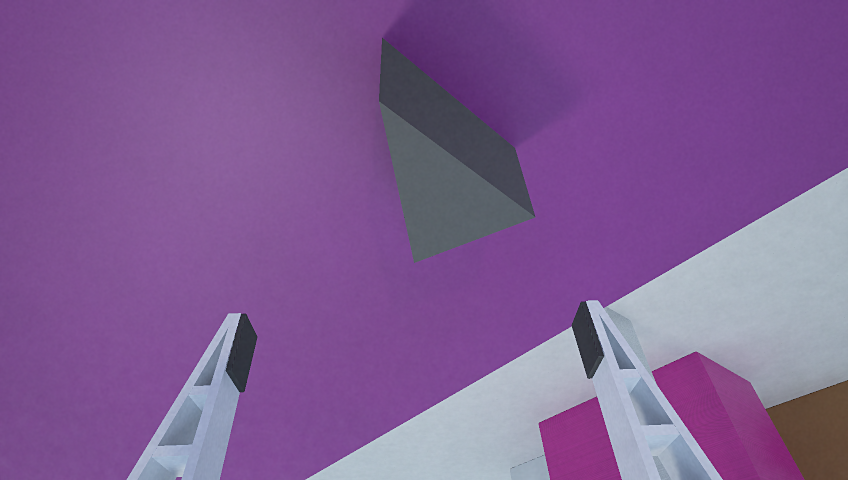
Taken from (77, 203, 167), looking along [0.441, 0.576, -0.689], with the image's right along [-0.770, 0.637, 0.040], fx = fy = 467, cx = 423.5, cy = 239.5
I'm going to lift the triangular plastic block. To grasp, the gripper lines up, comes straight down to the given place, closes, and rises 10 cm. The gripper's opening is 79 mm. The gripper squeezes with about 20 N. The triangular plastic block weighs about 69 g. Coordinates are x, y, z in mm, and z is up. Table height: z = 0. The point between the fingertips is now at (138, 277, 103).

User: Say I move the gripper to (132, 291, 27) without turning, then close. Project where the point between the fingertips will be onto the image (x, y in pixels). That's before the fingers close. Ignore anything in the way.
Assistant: (447, 154)

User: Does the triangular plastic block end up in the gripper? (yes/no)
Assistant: yes
